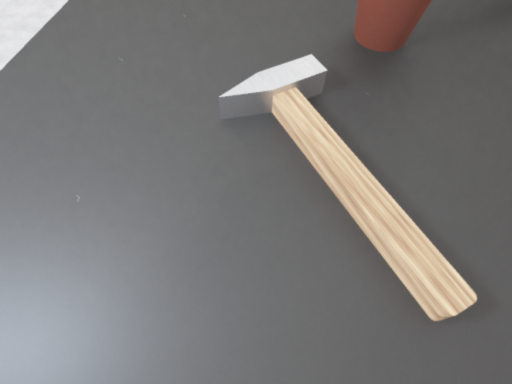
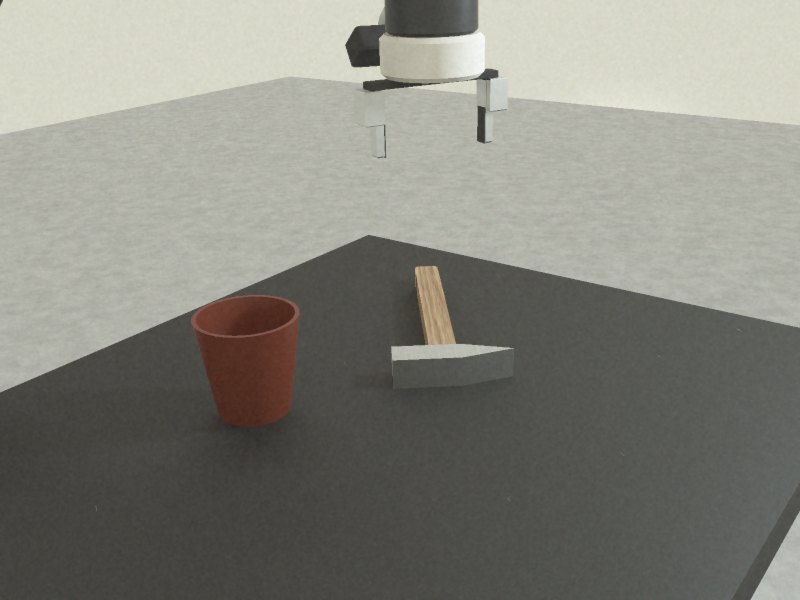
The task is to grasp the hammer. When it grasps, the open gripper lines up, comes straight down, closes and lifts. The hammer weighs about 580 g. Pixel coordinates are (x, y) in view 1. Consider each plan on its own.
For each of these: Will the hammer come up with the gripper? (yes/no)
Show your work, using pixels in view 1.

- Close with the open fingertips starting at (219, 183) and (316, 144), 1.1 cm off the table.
Way in: a finger hits the hammer at (315, 133).
Answer: no

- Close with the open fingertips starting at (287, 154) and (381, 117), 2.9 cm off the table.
Way in: clear.
Between the pads: nothing. They close 0.8 cm short of it.
Answer: no
